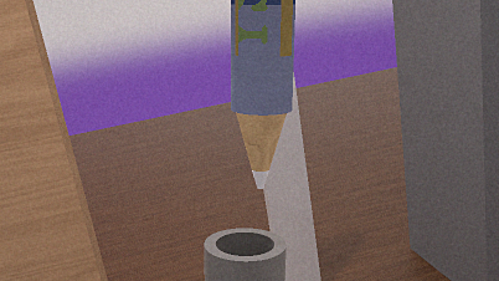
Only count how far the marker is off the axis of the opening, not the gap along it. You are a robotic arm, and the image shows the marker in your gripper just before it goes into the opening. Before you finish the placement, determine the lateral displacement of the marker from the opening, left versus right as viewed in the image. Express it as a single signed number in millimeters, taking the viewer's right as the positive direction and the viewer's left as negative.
+3 mm
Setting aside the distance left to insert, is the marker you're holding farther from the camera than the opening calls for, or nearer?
Nearer
